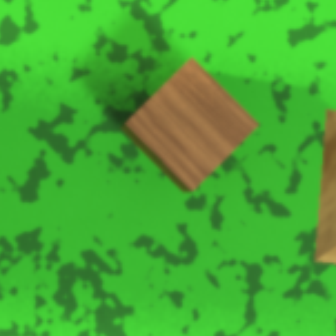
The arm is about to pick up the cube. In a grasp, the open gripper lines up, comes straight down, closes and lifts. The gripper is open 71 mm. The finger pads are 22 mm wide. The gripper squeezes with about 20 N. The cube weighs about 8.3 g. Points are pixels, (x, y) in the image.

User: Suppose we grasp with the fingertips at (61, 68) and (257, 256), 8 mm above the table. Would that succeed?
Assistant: Yes
